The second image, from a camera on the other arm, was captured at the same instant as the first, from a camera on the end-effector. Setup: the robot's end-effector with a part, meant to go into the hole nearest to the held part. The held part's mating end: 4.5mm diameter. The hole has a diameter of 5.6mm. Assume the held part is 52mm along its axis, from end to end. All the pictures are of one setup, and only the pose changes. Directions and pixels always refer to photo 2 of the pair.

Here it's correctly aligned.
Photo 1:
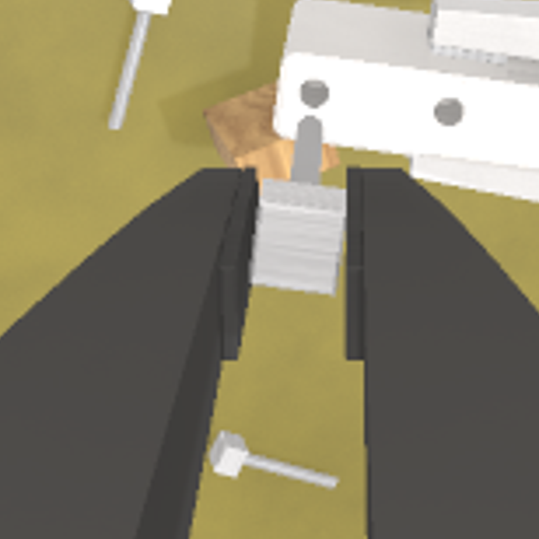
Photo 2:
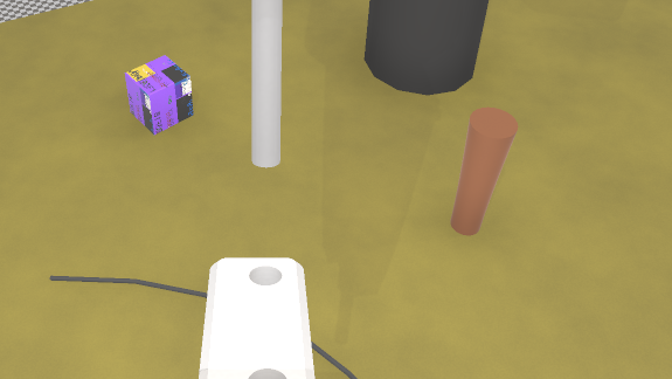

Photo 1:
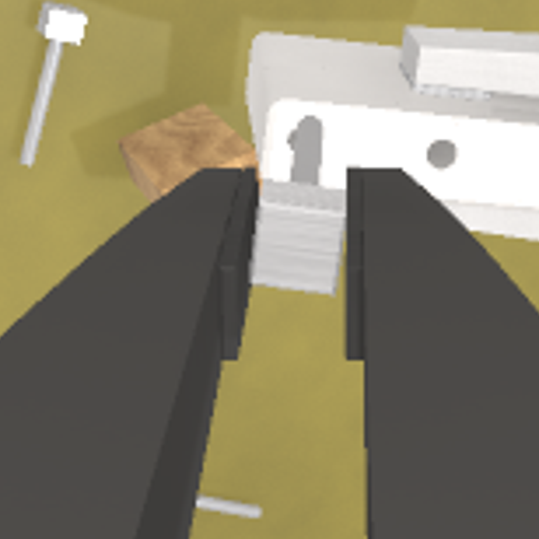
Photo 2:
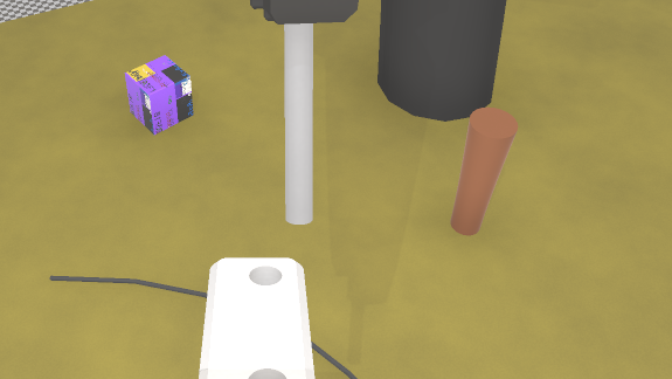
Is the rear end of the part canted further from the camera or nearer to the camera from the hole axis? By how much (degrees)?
7 deg further

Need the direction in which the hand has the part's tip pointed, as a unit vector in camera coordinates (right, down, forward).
[0.02, 0.97, 0.25]

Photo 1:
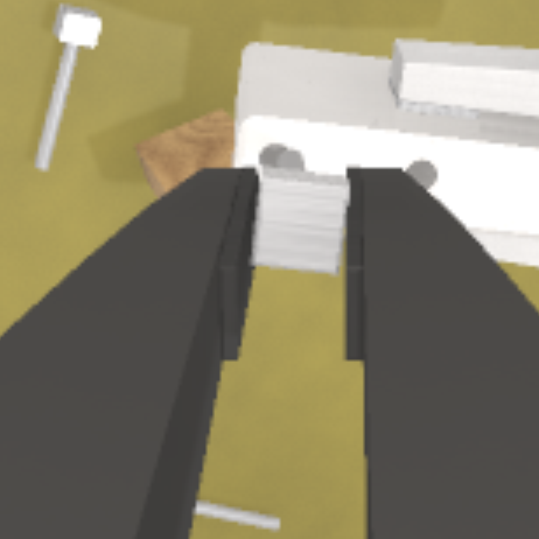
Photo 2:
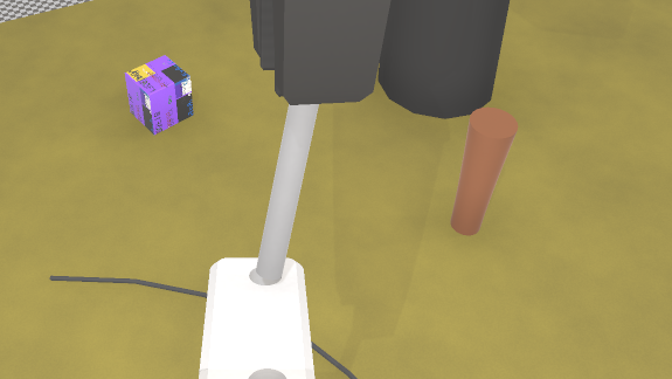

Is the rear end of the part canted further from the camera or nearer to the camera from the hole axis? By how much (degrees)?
2 deg further

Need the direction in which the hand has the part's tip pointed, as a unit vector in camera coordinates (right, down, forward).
[-0.17, 0.93, 0.34]

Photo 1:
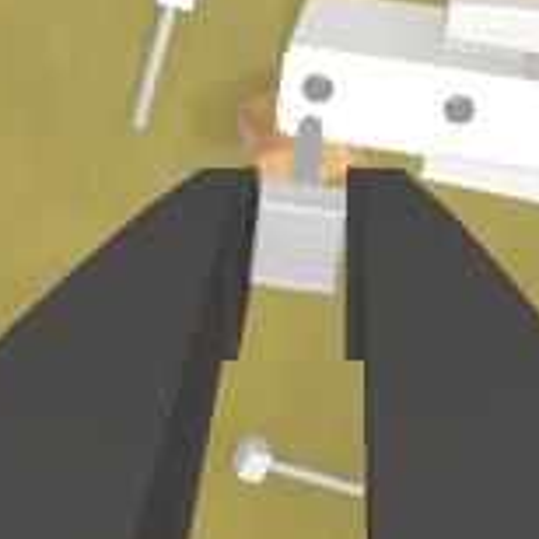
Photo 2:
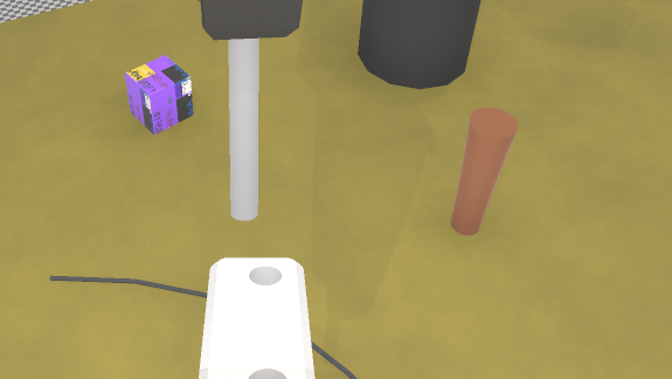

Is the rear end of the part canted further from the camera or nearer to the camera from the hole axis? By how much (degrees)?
3 deg nearer

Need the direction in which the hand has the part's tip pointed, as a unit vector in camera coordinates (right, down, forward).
[0.00, 0.91, 0.41]

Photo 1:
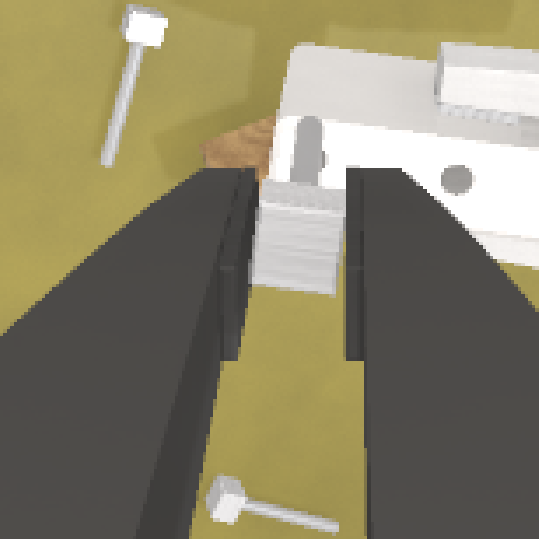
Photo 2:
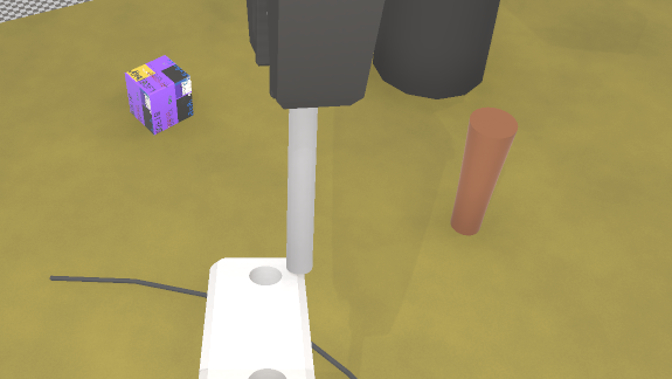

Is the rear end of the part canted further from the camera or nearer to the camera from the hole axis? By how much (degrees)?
0 deg

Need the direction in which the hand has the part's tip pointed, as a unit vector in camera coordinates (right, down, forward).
[0.00, 0.93, 0.37]

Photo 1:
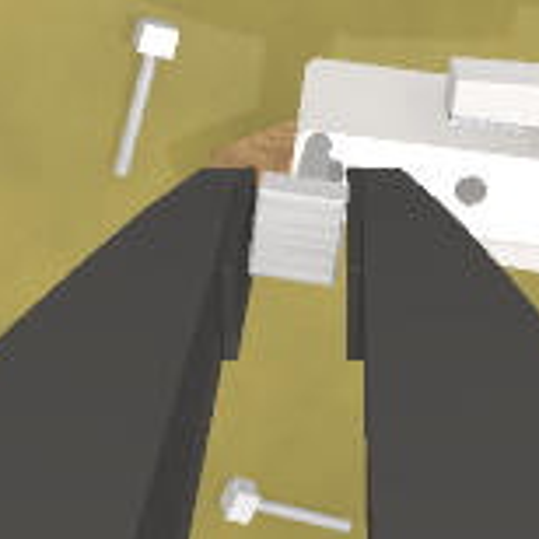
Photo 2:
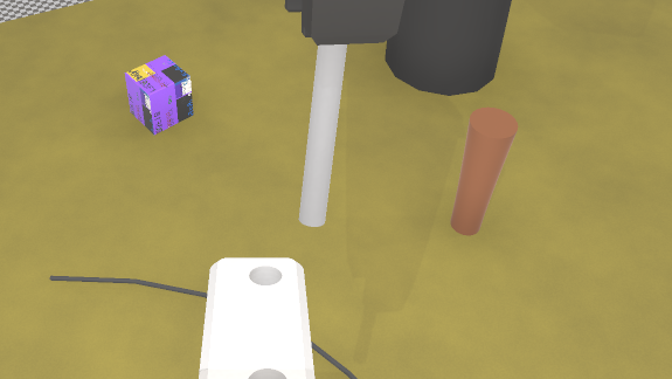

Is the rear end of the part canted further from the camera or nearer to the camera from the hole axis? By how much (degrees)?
3 deg further

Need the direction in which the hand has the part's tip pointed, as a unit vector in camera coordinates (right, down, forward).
[-0.08, 0.94, 0.33]
